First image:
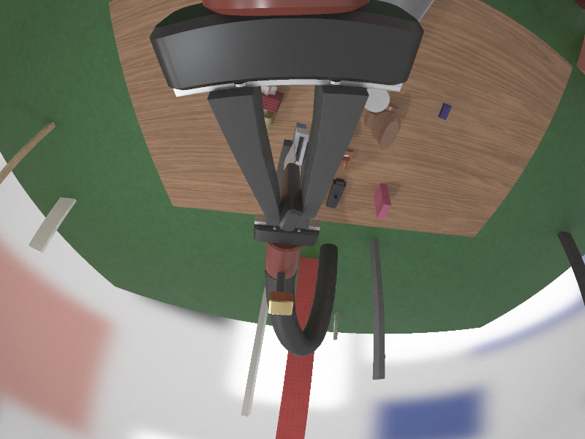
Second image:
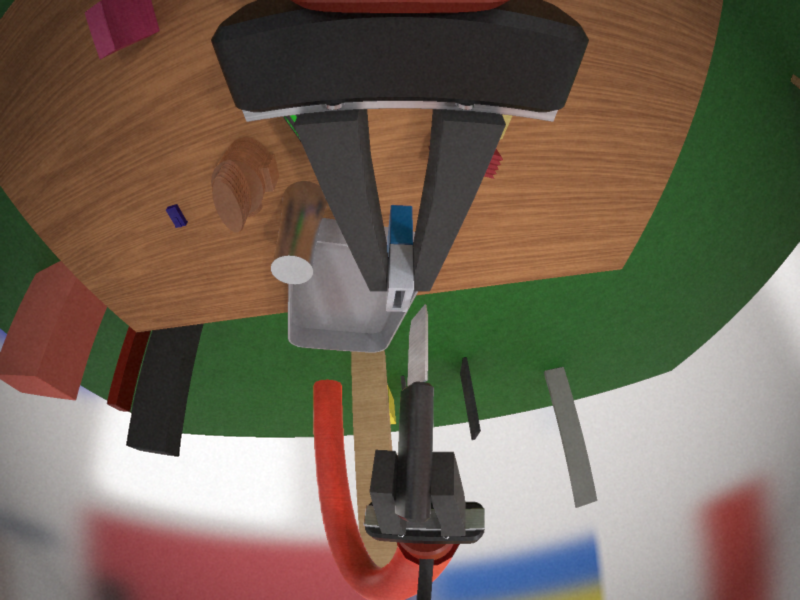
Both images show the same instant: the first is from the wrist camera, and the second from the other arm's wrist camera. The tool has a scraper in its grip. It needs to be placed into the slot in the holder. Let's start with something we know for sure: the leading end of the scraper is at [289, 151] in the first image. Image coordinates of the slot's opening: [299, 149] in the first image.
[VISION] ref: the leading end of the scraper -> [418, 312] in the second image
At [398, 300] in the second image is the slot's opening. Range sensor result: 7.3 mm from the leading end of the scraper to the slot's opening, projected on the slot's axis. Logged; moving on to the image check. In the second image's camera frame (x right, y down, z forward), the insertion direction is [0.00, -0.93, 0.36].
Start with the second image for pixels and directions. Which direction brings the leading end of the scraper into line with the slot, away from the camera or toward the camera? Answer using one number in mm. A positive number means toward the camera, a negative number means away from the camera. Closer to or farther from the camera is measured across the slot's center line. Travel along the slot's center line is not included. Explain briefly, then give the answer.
The second image: tip at [418, 312], slot at [398, 300]
The first image: tip at [289, 151], slot at [299, 149]
Let g be the gap along the axis, d the offset away from the second image's camera, and s the offset to the right in the second image
s ≈ 10.9 mm
In the second image it looks 6.4 mm out along the axis: 0.94 g + 0.35 d - 0.01 s = 6.4
In the first image it looks 1.3 mm out along the axis: 0.32 g - 0.93 d - 0.18 s = 1.3
Solving: g = 7.3 mm, d = -1.0 mm
=> -1.0
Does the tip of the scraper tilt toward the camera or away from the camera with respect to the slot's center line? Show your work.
If it were straight, the scraper would be seen about 71° from end-on
It's seen about 63° from end-on
Its back end leans 71 - 63 = 8° toward the camera, so its tip points away from the camera
=> Away
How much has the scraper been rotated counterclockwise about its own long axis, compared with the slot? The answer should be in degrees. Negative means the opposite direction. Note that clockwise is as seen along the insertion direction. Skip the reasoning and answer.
-13
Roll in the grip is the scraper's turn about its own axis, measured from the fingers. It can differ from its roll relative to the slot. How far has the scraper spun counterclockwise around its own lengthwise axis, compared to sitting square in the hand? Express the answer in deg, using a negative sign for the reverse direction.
-25
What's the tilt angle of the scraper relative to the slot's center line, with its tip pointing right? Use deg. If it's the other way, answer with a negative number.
+2
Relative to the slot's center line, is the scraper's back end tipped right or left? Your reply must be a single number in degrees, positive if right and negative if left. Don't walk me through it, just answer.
-2
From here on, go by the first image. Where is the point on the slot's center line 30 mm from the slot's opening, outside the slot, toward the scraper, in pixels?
[300, 159]
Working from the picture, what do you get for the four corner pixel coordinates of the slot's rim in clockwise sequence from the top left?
[300, 136], [304, 137], [298, 161], [294, 160]
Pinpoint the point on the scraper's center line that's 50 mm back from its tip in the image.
[289, 177]
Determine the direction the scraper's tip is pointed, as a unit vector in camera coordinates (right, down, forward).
[-0.02, -0.70, 0.72]
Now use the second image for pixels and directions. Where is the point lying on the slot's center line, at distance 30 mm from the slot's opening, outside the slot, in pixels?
[398, 354]
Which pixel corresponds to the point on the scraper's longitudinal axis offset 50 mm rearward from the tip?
[416, 404]
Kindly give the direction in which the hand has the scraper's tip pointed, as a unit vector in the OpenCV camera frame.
[0.04, -0.87, 0.49]
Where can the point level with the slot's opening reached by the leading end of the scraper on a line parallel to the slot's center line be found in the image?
[418, 300]
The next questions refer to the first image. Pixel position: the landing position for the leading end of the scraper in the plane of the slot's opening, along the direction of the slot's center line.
[289, 149]
